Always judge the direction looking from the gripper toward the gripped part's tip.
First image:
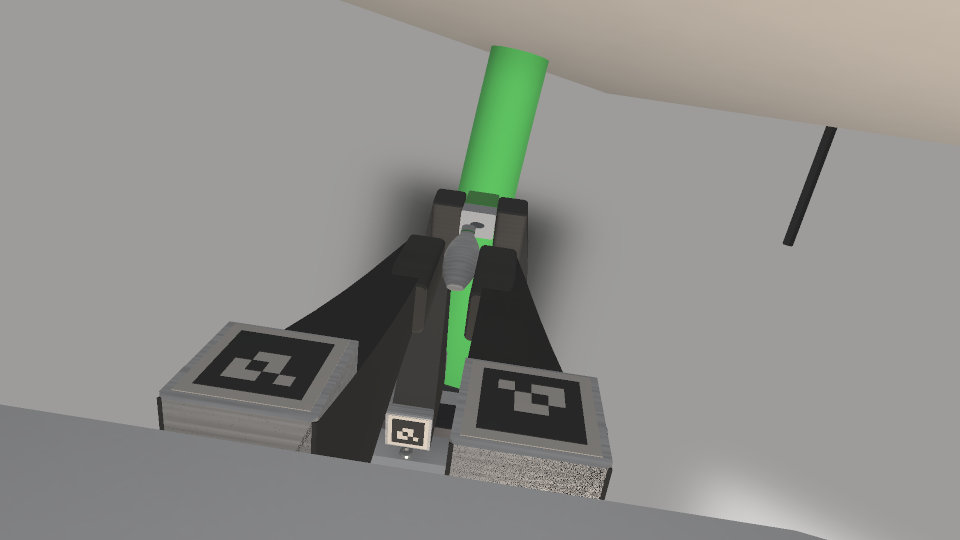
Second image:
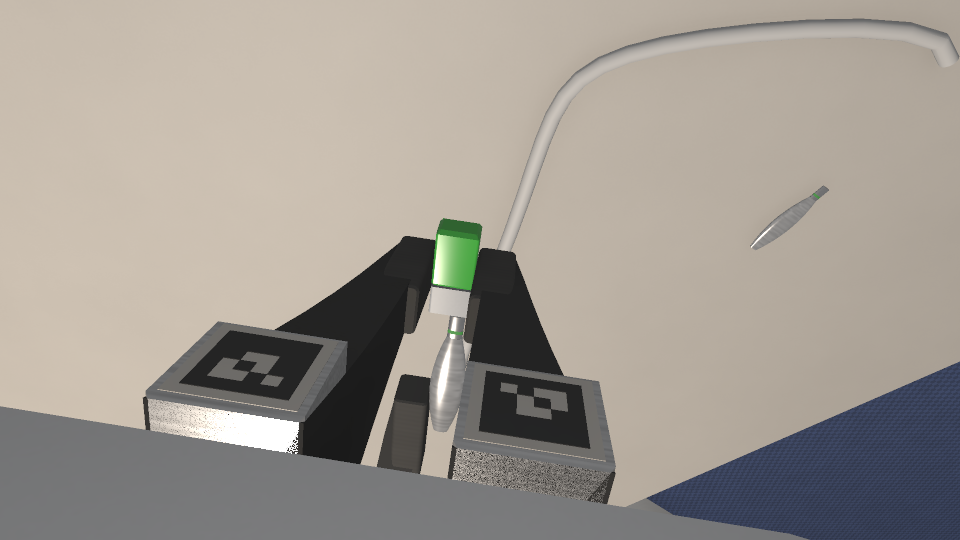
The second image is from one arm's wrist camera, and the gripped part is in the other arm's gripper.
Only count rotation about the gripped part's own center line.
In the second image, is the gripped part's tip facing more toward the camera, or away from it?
Toward
